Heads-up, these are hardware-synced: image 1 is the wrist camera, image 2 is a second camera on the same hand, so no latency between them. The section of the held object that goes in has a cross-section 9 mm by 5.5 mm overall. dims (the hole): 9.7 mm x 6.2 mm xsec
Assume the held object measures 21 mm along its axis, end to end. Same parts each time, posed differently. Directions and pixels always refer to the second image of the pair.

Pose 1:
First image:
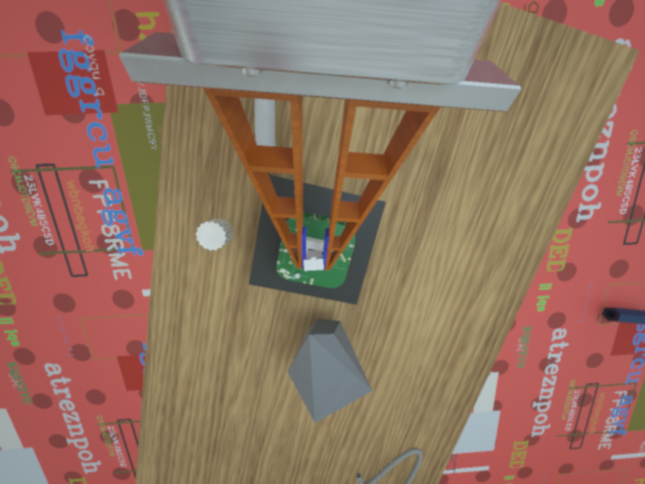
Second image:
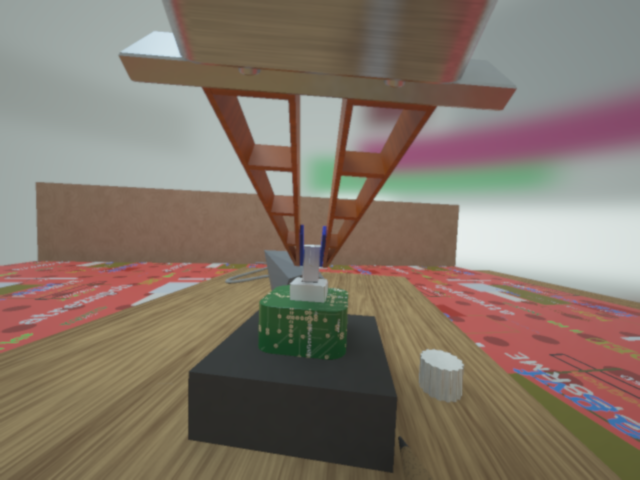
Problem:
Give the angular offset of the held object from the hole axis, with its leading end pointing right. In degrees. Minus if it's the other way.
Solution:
-2

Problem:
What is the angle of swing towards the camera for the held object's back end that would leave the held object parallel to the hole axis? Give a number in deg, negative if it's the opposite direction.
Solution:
-1

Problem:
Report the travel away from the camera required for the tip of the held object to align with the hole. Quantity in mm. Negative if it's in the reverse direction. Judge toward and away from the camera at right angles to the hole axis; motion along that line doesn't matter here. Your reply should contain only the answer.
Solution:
0.1

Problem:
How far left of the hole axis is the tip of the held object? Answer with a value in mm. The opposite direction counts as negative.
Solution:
-0.2

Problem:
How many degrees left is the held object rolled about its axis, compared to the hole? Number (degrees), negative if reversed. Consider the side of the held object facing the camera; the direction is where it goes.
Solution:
-16

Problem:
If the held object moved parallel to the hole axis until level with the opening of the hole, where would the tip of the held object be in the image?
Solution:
[310, 281]

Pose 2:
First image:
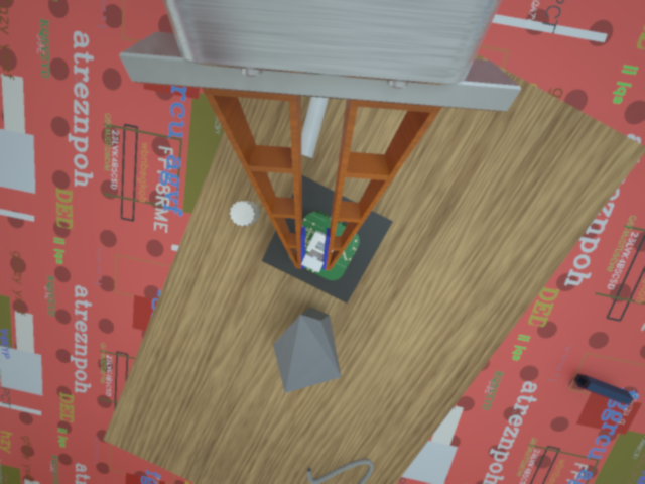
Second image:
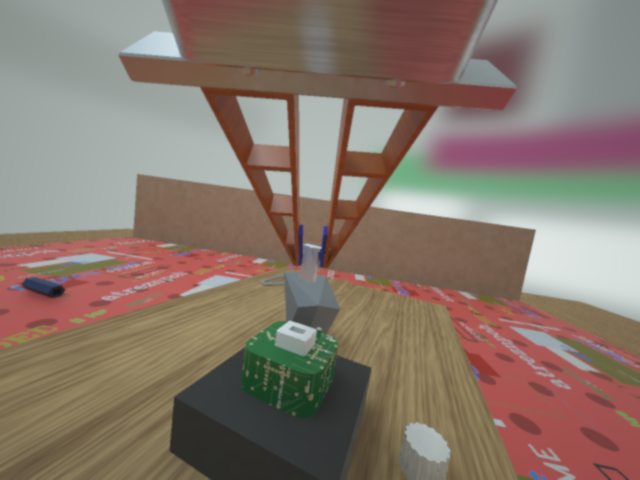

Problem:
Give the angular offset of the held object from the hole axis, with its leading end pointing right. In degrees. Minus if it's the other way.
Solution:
-2

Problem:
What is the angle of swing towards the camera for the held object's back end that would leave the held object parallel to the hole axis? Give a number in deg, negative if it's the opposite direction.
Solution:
-1

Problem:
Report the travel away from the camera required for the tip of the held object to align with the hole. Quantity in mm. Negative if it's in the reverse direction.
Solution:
0.7

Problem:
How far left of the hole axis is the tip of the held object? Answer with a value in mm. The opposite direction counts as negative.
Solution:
-1.7

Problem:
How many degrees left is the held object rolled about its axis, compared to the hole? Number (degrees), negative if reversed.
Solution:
-2

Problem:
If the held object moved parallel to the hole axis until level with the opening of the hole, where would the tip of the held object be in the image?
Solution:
[300, 330]

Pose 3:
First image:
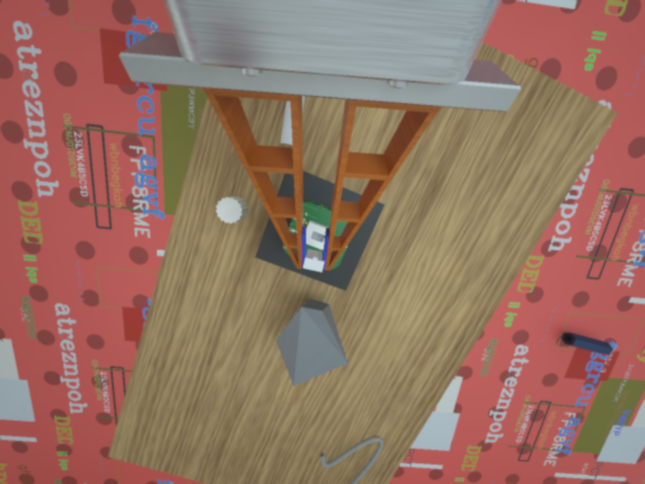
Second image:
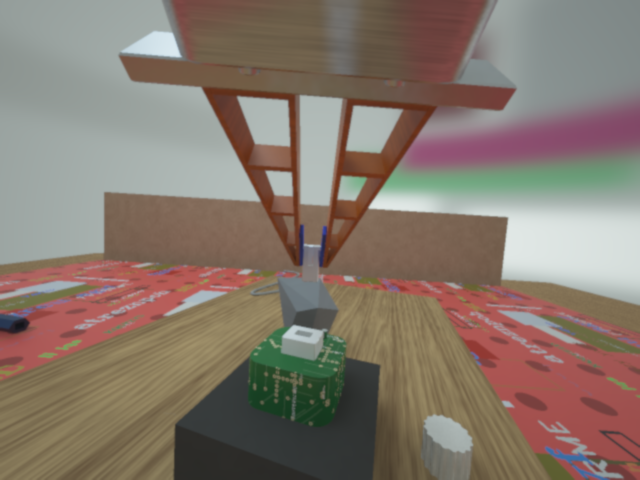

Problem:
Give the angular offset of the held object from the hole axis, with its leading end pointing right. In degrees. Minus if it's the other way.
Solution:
0

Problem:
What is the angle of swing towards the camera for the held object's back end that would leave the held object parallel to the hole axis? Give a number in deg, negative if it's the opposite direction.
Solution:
0

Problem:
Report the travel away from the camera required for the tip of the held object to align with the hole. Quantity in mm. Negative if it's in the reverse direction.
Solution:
-5.5

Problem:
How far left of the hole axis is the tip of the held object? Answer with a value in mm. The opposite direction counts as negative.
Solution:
-1.9

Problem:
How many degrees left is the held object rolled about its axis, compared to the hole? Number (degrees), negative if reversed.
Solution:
-8

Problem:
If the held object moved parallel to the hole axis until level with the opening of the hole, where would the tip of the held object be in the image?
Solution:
[307, 329]
